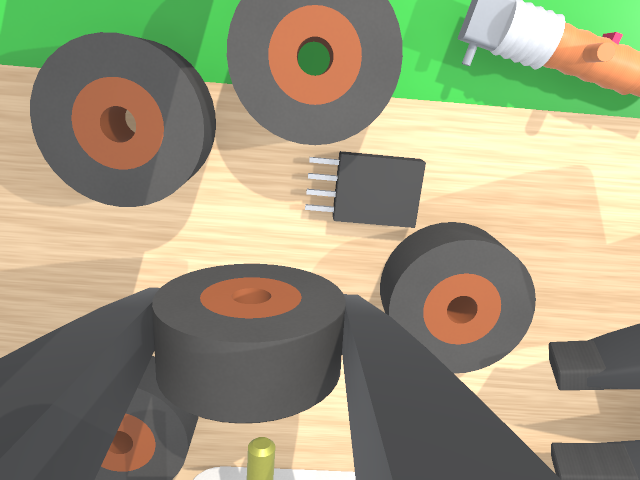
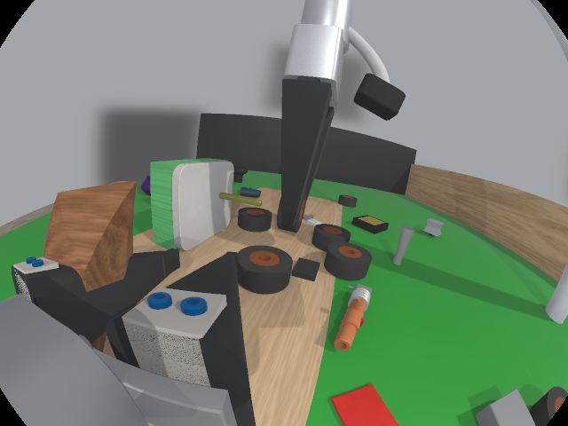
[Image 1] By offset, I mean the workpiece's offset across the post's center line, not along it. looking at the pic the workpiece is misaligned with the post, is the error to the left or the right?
to the left
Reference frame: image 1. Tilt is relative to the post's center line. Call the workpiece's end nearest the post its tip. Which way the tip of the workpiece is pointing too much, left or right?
It points too much to the right.
